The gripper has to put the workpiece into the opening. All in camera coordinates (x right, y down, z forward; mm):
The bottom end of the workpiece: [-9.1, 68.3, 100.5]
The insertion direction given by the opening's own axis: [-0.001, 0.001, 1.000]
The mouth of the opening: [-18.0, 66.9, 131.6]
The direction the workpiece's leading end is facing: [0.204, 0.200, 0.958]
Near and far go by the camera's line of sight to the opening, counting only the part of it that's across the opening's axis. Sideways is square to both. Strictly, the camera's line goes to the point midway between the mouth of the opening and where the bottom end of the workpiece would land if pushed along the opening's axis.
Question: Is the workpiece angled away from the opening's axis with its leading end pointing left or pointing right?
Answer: Right
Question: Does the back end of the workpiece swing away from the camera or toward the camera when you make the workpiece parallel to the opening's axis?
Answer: Away
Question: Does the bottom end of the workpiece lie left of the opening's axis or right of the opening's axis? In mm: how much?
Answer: Right, 9 mm
